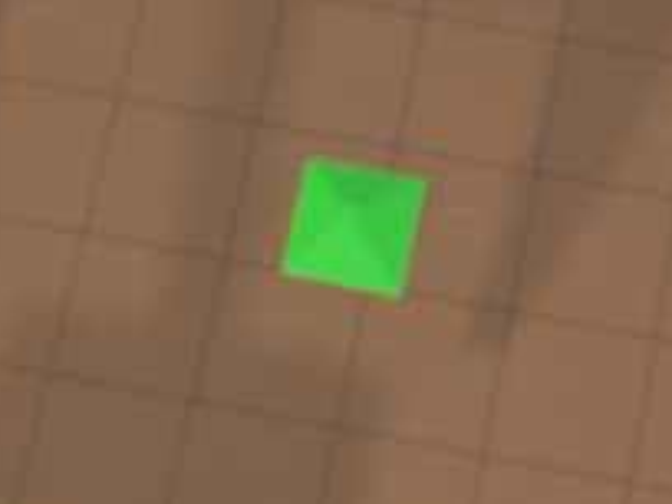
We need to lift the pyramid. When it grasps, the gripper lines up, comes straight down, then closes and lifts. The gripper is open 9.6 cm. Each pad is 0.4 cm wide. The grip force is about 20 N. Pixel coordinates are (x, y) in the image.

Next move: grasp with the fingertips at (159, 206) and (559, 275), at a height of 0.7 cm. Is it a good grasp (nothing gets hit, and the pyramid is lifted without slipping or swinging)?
No.
